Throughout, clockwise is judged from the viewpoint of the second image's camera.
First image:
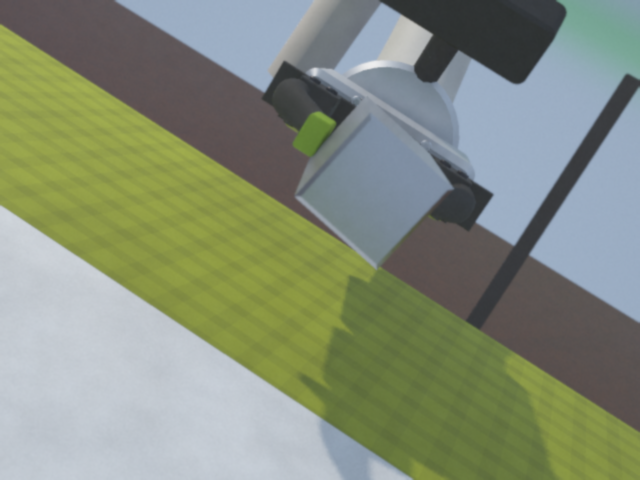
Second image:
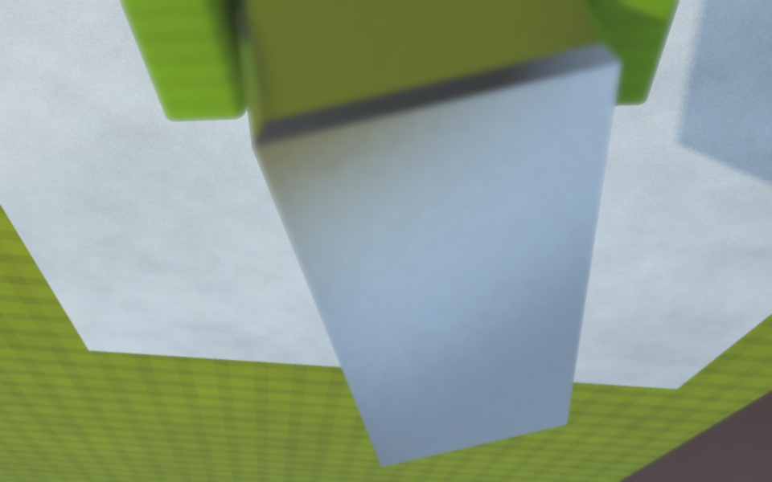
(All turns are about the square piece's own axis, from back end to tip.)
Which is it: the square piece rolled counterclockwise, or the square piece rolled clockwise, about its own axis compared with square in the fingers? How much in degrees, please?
10.1 degrees counterclockwise

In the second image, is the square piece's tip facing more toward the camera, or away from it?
Away

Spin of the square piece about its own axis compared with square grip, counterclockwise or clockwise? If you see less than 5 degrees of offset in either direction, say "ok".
Counterclockwise
